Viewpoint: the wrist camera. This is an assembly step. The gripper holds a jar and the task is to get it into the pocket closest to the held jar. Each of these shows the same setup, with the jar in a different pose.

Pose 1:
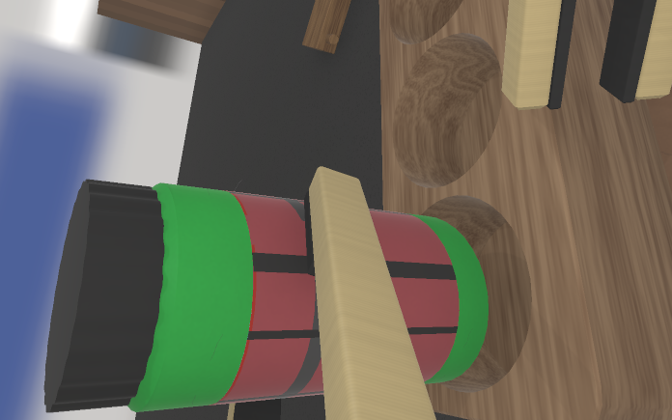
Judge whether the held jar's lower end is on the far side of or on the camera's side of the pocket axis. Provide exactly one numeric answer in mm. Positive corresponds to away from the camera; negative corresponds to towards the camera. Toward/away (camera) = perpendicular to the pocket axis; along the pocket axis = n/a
+5.0
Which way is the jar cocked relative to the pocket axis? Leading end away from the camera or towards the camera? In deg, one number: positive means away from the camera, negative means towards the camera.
+6
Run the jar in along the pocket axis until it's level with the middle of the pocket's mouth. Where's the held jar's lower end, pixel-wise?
[439, 296]
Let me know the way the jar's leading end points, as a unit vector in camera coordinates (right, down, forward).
[0.87, 0.18, 0.47]

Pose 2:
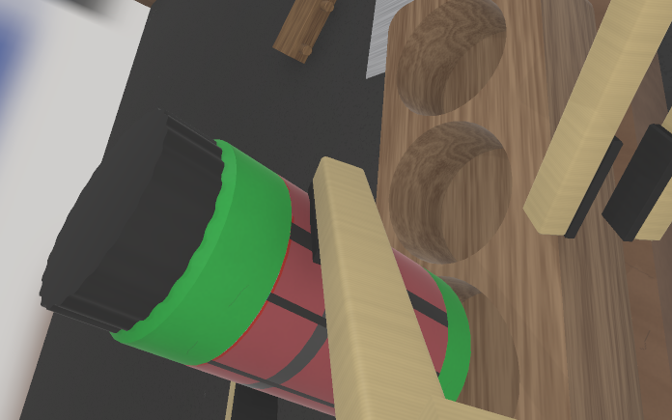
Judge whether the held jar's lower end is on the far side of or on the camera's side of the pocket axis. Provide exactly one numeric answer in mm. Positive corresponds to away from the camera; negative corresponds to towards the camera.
-3.5
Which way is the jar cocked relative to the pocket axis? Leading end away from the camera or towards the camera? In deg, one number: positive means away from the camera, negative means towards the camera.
+4
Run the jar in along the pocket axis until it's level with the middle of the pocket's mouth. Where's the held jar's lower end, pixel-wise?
[450, 353]
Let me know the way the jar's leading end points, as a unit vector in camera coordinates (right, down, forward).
[0.72, 0.52, 0.47]

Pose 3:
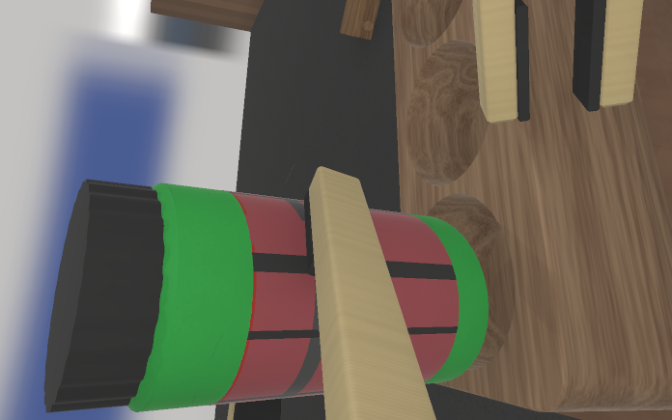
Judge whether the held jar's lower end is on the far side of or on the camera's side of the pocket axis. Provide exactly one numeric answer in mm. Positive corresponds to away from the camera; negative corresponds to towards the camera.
-7.4
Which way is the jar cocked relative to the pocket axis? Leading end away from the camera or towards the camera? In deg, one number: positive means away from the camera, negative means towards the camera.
+13
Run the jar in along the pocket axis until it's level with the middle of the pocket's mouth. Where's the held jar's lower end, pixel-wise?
[472, 297]
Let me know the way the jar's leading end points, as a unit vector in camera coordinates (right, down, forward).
[0.87, 0.18, 0.47]

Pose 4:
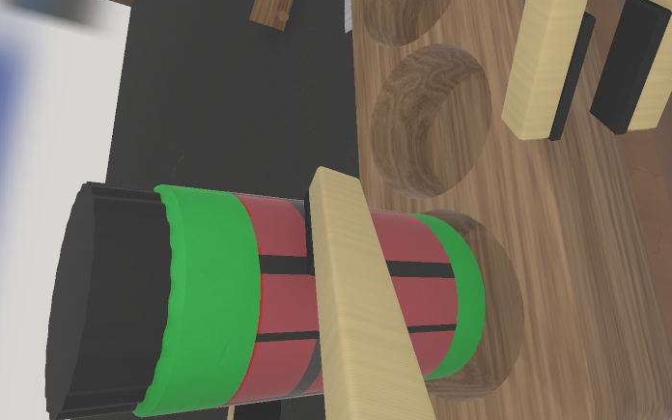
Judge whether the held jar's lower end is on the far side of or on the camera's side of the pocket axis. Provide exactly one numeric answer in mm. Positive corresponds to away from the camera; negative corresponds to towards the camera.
+1.6
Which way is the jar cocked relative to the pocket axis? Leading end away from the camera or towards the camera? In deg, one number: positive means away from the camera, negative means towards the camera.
0
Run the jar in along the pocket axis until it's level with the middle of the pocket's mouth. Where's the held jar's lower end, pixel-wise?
[435, 292]
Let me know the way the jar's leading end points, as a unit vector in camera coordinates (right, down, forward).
[0.85, 0.18, 0.50]

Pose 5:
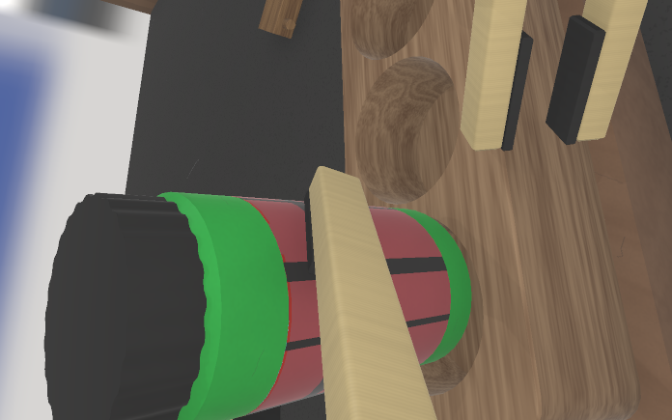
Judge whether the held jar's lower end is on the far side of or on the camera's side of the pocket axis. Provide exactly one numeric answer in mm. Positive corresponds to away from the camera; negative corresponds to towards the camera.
-2.2
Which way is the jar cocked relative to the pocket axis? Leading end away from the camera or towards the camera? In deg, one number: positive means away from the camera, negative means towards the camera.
+11
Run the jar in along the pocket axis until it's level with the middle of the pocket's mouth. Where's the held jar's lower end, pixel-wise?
[417, 283]
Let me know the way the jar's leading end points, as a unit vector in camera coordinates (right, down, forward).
[0.75, 0.15, 0.64]

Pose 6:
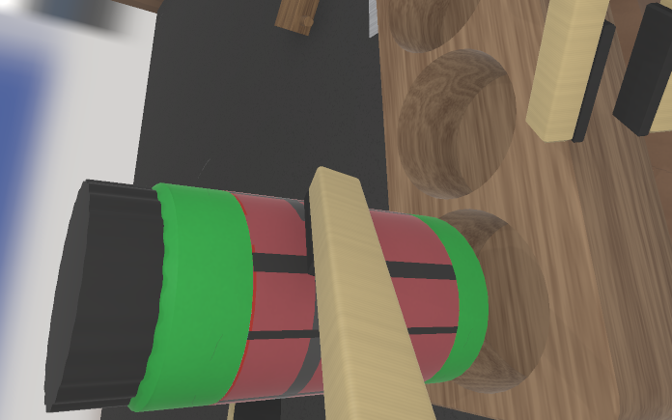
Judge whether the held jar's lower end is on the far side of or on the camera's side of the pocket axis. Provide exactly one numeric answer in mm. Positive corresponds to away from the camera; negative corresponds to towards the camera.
0.0
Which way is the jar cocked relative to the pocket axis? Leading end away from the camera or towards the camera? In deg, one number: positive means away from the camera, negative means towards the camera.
0
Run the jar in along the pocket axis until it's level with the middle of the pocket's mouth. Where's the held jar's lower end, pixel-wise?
[467, 295]
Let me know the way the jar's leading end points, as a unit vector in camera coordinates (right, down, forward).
[0.87, 0.18, 0.47]

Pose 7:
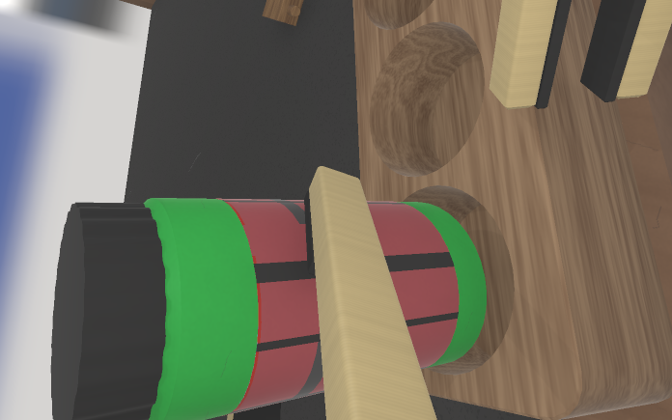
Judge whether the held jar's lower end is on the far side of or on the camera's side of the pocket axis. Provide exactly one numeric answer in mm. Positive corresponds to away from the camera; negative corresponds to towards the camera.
+1.4
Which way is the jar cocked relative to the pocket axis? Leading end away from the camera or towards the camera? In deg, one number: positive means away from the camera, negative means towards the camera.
+1
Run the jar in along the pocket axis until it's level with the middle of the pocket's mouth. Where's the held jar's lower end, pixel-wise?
[431, 279]
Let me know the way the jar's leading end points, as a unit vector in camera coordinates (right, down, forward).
[0.85, 0.09, 0.51]
